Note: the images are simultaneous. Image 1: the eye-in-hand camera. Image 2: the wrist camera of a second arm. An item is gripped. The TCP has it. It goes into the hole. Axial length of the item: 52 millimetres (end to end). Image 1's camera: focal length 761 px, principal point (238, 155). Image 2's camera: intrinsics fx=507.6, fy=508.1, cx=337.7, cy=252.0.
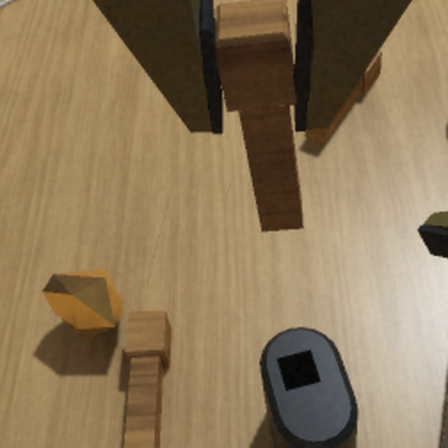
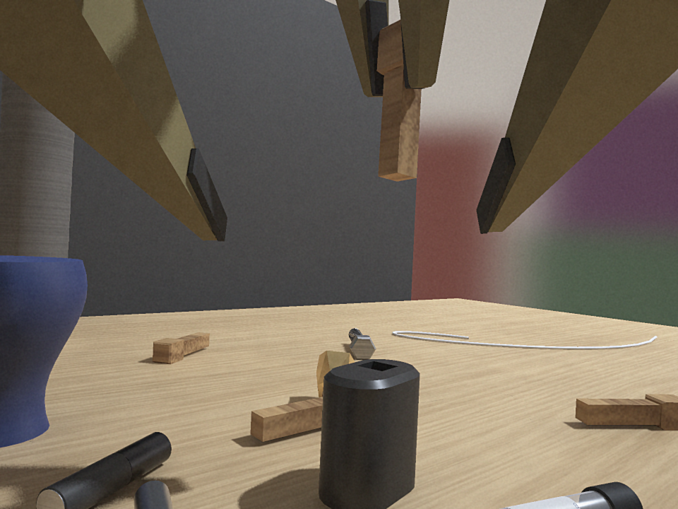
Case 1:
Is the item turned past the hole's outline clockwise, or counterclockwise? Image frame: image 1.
clockwise

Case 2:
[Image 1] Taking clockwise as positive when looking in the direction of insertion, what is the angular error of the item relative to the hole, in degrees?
13°

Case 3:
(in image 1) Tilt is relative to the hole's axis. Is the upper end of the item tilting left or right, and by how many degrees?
Left, 3 degrees

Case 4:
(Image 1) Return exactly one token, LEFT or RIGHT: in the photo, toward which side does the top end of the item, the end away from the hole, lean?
LEFT

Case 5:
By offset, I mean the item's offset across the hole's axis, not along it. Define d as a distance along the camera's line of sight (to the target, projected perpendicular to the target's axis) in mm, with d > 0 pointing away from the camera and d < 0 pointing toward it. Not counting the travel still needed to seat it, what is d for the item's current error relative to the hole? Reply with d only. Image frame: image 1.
6

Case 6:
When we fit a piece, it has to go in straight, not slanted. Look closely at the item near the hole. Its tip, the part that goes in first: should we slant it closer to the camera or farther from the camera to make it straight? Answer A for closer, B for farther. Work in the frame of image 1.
B

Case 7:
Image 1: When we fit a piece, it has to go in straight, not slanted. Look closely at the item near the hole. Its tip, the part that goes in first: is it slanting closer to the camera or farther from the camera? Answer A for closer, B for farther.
A

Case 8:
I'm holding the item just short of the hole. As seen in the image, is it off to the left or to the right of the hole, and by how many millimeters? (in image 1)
To the left, 1 mm
